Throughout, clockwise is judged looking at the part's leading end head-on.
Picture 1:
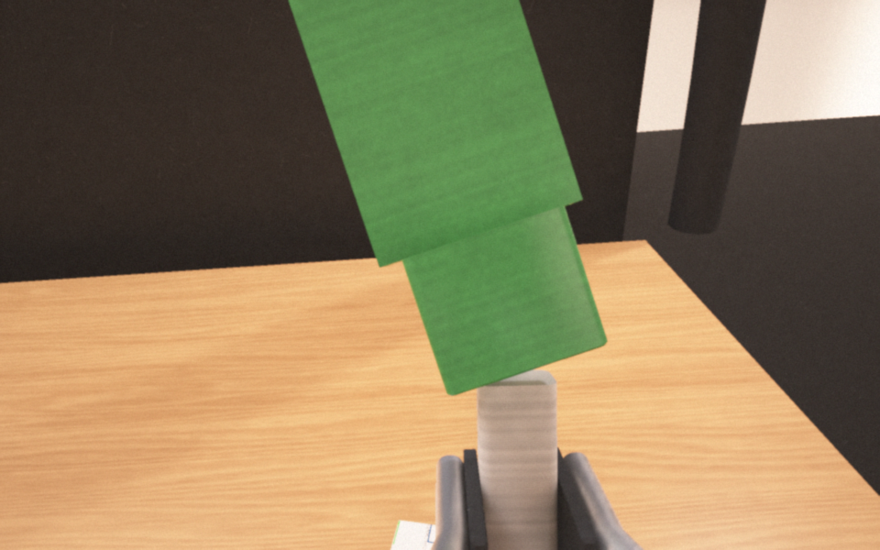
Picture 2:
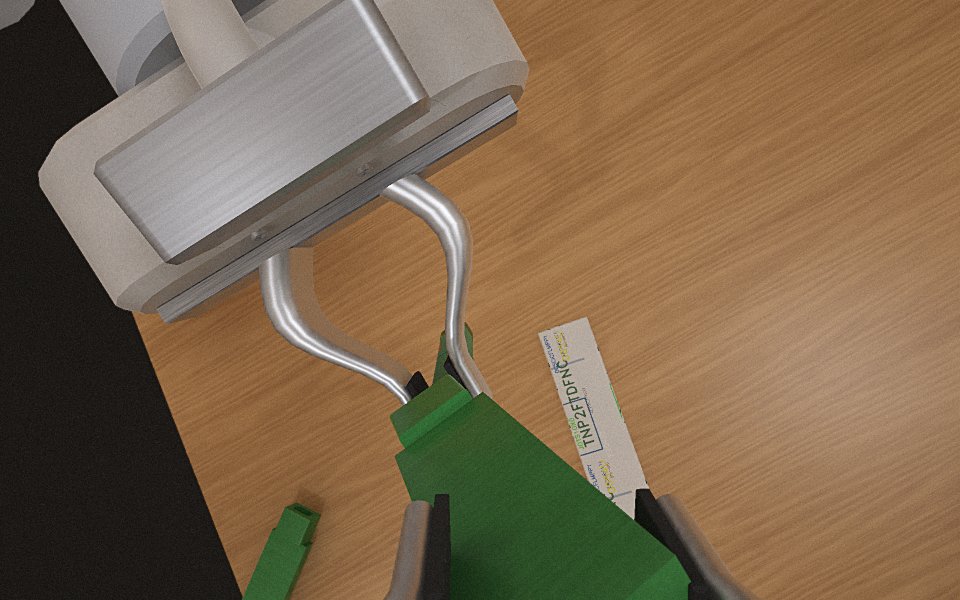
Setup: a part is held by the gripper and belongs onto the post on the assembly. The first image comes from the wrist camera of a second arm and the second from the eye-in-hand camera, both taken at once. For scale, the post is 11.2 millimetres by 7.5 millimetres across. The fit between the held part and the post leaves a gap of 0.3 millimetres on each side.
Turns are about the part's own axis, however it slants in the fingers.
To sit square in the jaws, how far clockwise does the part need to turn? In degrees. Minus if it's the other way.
-31
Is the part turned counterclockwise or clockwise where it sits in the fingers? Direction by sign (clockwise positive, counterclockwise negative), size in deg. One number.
+31
